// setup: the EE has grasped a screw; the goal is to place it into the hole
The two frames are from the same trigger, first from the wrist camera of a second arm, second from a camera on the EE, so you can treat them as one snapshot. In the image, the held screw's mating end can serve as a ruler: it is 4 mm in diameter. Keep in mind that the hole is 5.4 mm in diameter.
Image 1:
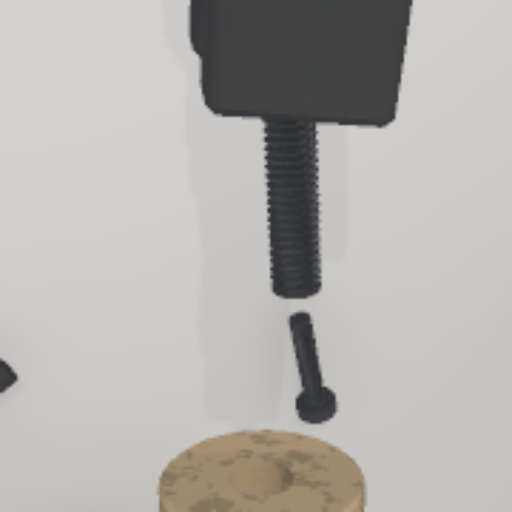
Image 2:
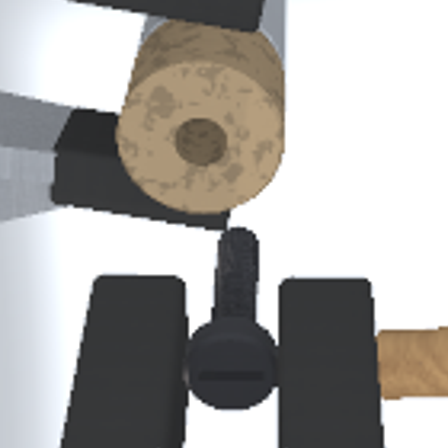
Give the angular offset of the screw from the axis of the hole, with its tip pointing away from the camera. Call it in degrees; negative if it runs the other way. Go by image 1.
0
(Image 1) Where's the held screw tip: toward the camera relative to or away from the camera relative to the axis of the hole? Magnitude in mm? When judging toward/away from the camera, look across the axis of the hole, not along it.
5 mm away
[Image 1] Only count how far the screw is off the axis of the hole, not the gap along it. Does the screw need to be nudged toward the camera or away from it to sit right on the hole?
Toward it
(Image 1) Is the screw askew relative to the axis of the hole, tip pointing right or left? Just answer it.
Right
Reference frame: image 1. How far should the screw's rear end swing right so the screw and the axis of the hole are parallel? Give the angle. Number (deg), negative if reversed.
2
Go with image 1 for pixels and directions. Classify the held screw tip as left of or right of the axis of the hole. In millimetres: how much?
3 mm right
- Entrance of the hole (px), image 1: (261, 478)
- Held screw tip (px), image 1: (296, 290)
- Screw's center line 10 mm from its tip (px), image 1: (291, 157)
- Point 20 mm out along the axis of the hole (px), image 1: (257, 238)
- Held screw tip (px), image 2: (238, 243)
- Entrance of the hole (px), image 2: (201, 142)
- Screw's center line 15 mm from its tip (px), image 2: (233, 331)
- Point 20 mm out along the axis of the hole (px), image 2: (187, 244)
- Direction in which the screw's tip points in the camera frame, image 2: [-0.01, -0.51, 0.86]
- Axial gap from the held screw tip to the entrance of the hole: 14 mm
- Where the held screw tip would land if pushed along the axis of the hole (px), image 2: (243, 172)
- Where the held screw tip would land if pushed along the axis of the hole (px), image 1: (296, 450)
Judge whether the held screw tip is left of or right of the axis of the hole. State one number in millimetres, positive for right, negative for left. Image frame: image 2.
5
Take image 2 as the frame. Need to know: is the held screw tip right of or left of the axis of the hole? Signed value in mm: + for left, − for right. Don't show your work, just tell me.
-5
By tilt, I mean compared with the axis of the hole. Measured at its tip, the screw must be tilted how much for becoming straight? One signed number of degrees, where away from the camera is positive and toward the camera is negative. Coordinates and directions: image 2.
-2°
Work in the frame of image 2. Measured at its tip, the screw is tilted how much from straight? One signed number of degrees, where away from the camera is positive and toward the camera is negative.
+2°
